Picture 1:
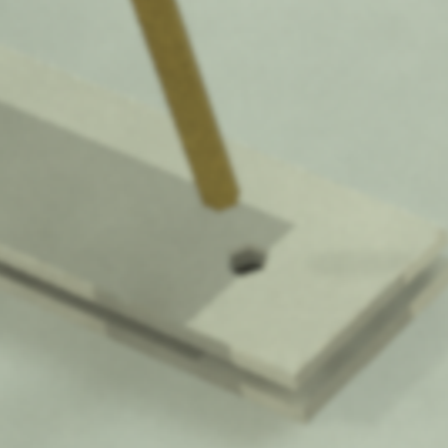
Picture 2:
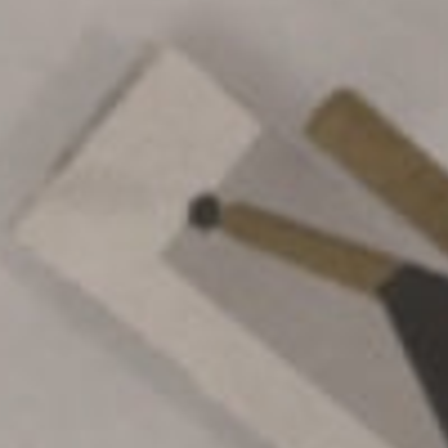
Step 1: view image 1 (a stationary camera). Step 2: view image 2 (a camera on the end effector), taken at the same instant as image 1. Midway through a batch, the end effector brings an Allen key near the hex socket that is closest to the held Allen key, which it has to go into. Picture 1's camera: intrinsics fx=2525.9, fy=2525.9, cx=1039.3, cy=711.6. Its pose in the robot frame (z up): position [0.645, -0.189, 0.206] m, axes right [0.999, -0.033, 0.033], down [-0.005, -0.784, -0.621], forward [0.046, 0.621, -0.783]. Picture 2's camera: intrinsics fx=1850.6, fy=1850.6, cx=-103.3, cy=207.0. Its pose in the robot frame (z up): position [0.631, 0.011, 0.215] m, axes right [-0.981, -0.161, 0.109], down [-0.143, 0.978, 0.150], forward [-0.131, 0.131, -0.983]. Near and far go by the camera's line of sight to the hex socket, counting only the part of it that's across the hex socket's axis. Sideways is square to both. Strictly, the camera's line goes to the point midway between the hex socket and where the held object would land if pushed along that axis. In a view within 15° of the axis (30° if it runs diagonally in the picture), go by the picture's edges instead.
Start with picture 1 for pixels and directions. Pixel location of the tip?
[222, 200]

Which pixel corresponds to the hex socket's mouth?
[245, 259]

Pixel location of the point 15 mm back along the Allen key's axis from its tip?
[185, 94]

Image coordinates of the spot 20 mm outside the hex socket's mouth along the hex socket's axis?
[206, 119]

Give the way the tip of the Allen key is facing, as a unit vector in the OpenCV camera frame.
[0.00, 0.59, 0.80]

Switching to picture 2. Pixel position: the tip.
[235, 220]

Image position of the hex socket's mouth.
[207, 212]

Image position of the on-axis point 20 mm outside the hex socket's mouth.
[259, 241]

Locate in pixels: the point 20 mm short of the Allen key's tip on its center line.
[300, 245]

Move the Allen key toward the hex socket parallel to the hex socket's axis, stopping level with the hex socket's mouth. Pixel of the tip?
[212, 207]

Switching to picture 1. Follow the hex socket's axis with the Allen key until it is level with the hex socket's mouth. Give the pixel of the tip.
[240, 263]

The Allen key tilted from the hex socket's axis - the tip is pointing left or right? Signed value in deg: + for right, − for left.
+3

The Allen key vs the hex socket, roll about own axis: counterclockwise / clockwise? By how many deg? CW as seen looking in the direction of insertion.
Unclear from this view: probably between 20° clockwise and 8° counterclockwise. A closer look or another angle would help.

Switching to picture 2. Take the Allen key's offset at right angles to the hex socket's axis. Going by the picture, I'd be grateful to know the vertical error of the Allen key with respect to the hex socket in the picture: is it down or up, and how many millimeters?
Up, 1 mm

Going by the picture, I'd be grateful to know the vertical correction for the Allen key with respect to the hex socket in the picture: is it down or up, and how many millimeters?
Down, 1 mm
